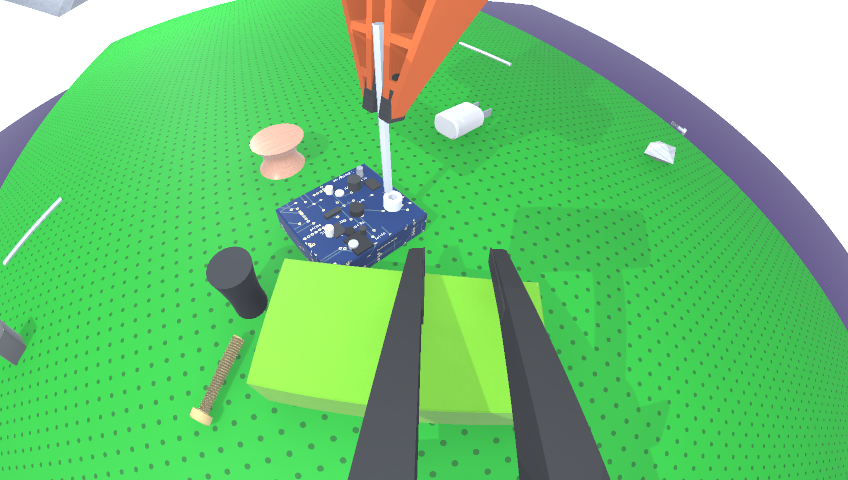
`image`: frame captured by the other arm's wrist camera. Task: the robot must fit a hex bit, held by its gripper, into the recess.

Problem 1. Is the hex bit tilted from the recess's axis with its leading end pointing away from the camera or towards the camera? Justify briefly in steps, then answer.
If it were straight, the hex bit would be seen about 48° from end-on
It's seen about 44° from end-on
Its back end leans 48 - 44 = 4° towards the camera, so its leading end points away from the camera
So: Away

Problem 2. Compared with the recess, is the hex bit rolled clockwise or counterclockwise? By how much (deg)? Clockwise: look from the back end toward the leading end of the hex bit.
Unclear from this view: probably between 10° clockwise and 29° counterclockwise. I'd look again from closer, or from another side.

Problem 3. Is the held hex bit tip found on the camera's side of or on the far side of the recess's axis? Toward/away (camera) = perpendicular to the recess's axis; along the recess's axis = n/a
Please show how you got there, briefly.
Leading end at [388, 190], recess at [392, 196]
Gap along the axis ≈ 6.1 mm
Pushed straight in, it lands at [388, 199]
Its miss has a component of 3.3 px towards the camera
Scale that way ≈ 1.42 px/mm
Offset = 3.3 / 1.42 = 2.3 mm
So: Camera's side
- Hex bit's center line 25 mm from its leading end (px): [385, 149]
